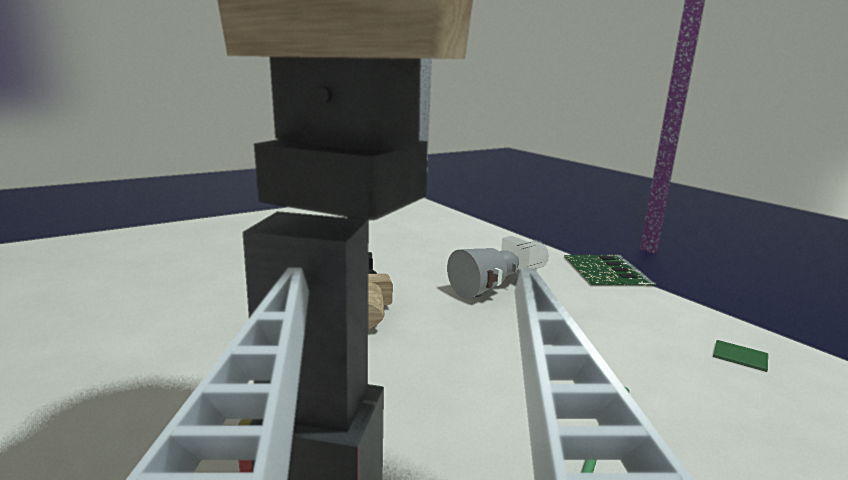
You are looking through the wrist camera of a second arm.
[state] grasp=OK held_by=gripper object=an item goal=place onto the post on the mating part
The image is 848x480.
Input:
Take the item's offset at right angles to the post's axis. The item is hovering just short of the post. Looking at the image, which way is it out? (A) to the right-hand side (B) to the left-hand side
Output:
A

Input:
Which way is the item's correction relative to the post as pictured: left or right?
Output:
Left

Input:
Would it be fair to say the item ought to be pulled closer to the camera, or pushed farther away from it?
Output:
pulled
